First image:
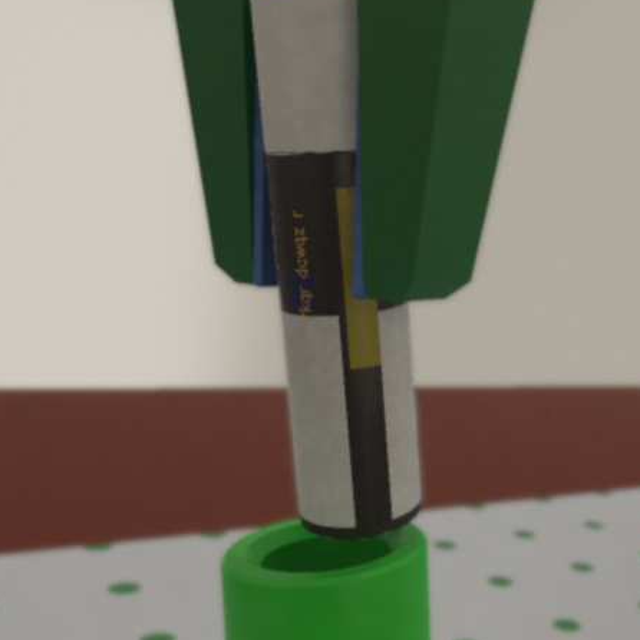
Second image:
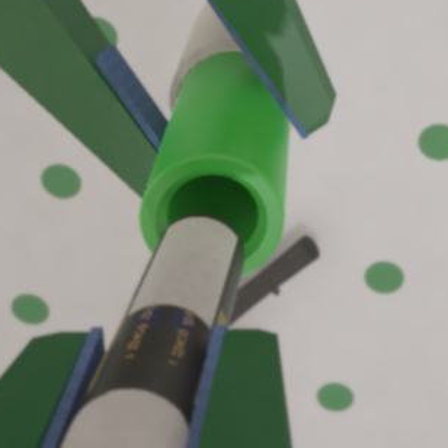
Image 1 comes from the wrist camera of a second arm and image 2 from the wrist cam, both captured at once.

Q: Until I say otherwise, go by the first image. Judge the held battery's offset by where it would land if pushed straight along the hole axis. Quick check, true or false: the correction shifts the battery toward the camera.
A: True

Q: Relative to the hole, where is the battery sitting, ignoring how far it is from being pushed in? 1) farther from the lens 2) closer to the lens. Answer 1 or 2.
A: 1

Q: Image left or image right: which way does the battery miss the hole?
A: Image right

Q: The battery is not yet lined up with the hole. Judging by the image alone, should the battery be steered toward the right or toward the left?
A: Toward the left

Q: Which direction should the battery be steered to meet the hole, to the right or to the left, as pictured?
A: It should be steered to the left.

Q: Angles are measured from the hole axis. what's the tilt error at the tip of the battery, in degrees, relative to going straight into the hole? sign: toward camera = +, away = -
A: -6°

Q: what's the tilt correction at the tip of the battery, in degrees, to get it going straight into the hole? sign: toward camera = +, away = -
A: +6°

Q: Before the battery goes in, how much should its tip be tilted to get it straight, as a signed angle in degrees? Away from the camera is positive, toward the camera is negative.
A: -6°

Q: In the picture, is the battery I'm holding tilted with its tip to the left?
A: No

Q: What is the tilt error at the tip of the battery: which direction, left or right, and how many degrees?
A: Right, 2°
